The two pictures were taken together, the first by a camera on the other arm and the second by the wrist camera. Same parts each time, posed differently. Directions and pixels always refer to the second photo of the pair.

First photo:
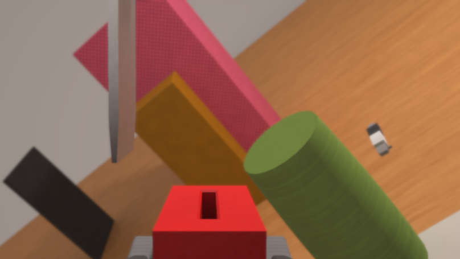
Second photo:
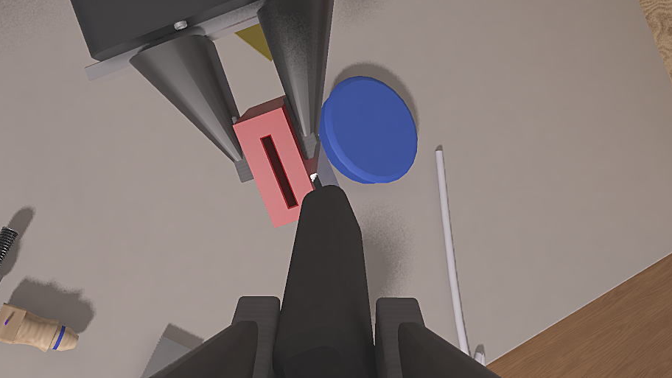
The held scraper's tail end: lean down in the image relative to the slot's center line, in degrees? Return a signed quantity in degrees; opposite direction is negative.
0
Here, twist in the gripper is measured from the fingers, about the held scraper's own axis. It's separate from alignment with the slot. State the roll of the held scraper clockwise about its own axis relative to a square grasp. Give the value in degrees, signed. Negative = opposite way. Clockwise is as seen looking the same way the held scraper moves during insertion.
-23
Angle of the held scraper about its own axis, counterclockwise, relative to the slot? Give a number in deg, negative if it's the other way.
2

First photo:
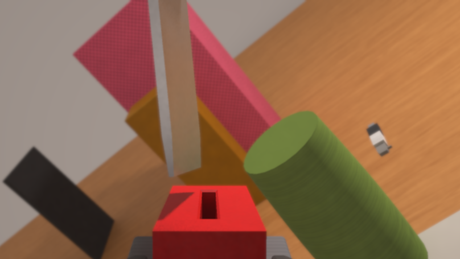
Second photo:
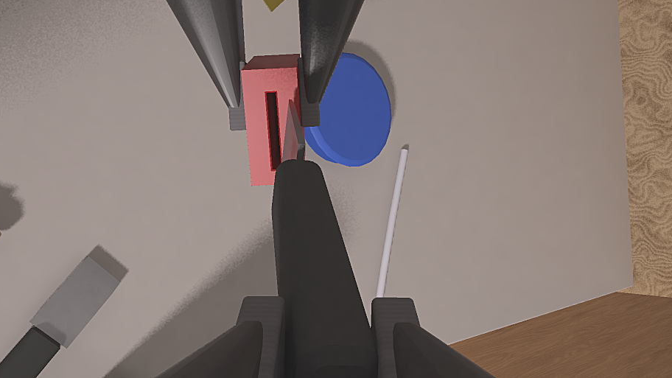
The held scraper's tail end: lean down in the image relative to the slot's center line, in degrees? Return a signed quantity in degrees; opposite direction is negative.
5
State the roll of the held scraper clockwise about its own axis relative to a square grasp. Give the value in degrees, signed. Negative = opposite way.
7
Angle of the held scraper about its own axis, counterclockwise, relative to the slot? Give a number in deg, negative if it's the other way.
-10
